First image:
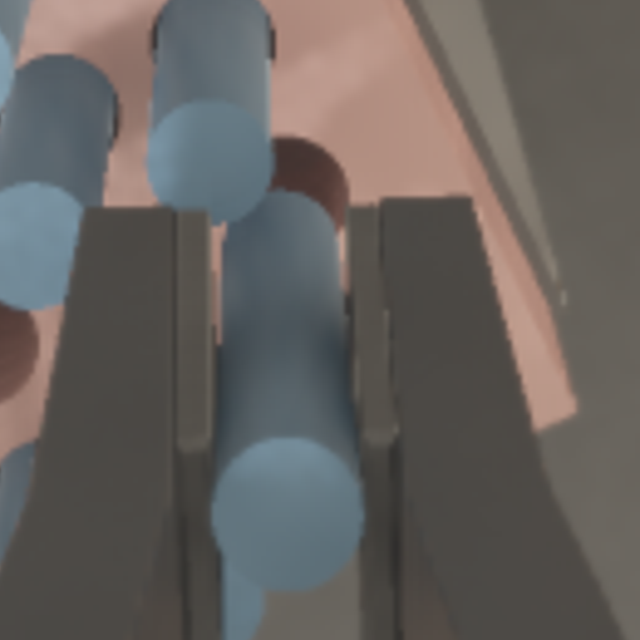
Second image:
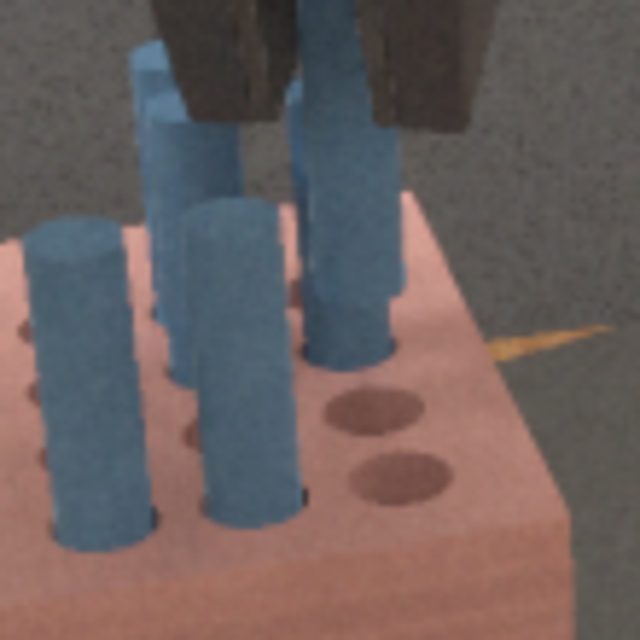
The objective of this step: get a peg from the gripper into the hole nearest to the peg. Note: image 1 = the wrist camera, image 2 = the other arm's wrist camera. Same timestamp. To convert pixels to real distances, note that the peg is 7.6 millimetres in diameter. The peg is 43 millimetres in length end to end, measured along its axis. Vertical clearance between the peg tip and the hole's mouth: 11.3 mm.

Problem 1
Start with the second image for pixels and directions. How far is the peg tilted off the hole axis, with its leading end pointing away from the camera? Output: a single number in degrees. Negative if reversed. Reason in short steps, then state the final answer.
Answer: If it were straight, the peg would be seen about 64° from end-on
It's seen about 66° from end-on
Its tail end leans 66 - 64 = 2° further from the camera, so its leading end points nearer to the camera
=> -2
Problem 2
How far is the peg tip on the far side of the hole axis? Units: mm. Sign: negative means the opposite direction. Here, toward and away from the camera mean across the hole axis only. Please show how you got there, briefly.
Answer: The second image: leading end at [360, 287], hole at [373, 410]
The first image: leading end at [280, 250], hole at [286, 198]
Let g be the gap along the axis, d the offset away from the second image's camera, and s the offset to the right in the second image
s ≈ -0.4 mm
In the second image it looks 10.2 mm out along the axis: 0.88 g + 0.48 d = 10.2
In the first image it looks 3.1 mm out along the axis: 0.32 g - 0.92 d - 0.23 s = 3.1
Solving: g = 11.2 mm, d = 0.6 mm
=> 0.6
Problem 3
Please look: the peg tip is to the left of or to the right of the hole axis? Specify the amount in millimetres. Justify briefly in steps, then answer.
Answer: Leading end at [360, 287], hole at [373, 410]
Gap along the axis ≈ 11.3 mm
Pushed straight in, it lands at [368, 407]
Its miss has a component of 4.9 px to the left
Scale that way ≈ 11.95 px/mm
Offset = 4.9 / 11.95 = 0.4 mm
=> 0.4 mm left
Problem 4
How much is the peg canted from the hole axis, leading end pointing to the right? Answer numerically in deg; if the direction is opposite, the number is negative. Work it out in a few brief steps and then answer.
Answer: Leading end at [360, 287]
20 mm back along its center line: [347, 58]
If it were straight, that would be at [346, 62]
The difference has a component of 2.1 px to the right
At about 12.61 px/mm, that's 2.1 / 12.61 = 0.2 mm
Its tail end leans asin(0.2 / 20) = 1° that way, so its leading end points to the left
=> -1
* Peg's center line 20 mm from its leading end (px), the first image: [283, 358]
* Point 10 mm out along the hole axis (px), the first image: [289, 251]
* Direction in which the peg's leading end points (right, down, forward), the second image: [0.01, 0.93, 0.37]
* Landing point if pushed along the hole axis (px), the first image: [278, 190]
